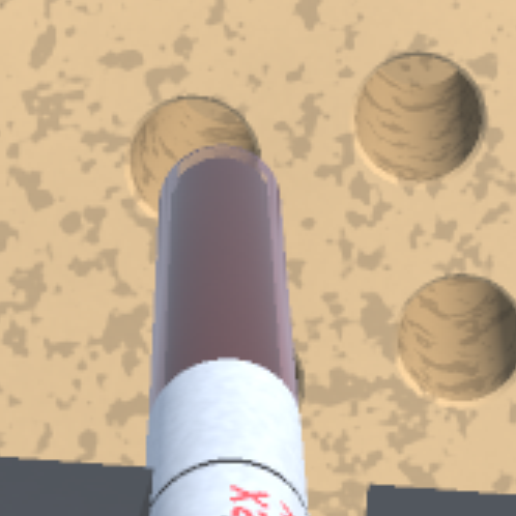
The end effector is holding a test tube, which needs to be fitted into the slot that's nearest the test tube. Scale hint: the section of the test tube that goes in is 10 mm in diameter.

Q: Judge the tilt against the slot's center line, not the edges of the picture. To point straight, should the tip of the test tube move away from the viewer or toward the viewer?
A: away
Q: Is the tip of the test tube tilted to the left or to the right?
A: The tip is tilted to the left.
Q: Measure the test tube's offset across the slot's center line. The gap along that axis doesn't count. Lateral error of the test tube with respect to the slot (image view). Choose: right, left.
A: Right
